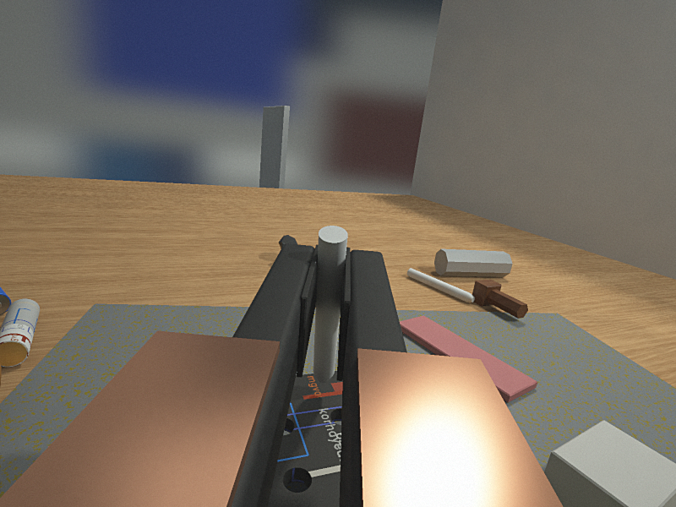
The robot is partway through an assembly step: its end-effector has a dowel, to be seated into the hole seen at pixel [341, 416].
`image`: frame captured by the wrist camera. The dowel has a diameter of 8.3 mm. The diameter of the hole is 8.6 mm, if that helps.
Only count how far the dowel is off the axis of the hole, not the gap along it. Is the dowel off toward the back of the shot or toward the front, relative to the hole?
Toward the back
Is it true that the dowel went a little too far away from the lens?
Yes
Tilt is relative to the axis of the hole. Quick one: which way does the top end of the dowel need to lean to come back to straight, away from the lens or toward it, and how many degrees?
Away from the lens, 21.5°
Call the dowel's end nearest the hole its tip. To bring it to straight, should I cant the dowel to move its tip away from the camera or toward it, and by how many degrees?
Tip toward the camera, 21.5°
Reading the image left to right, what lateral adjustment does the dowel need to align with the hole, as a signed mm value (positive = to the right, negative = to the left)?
+8.9 mm
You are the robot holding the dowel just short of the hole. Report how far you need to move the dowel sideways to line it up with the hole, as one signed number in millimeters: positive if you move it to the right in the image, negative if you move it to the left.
+8.9 mm
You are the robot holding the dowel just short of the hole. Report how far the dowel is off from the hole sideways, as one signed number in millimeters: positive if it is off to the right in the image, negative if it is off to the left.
-8.9 mm
